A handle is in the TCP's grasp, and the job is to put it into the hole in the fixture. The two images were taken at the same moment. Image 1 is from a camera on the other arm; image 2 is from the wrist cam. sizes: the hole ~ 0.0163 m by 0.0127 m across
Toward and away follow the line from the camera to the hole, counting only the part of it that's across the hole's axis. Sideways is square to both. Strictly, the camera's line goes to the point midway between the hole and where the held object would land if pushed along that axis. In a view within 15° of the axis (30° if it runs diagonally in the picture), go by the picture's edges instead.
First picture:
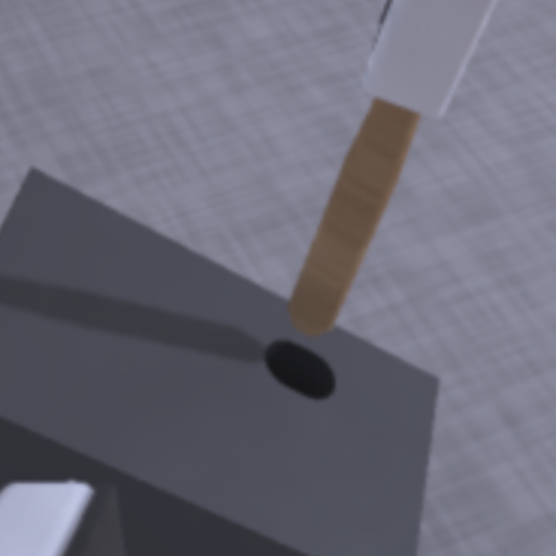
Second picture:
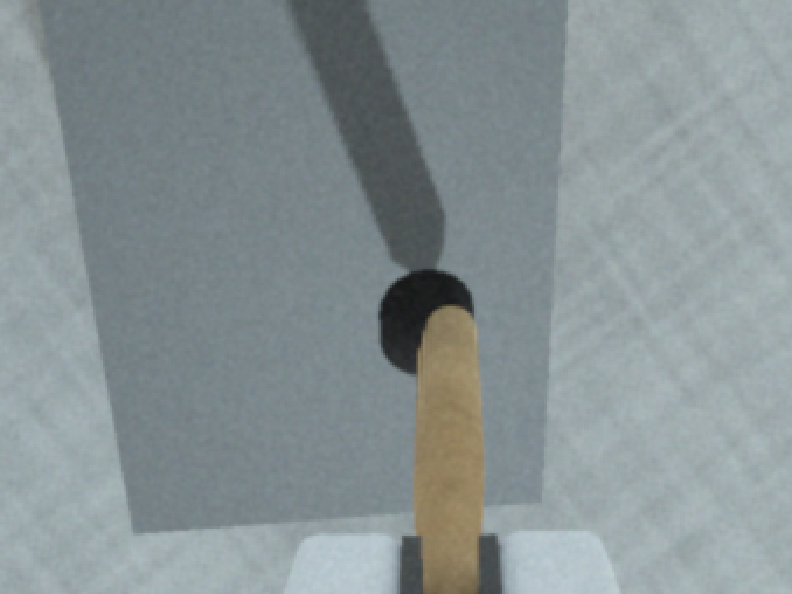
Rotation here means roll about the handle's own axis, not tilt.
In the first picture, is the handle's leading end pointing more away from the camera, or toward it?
away
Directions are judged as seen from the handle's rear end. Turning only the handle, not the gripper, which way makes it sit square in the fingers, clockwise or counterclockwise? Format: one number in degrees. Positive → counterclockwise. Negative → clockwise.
16
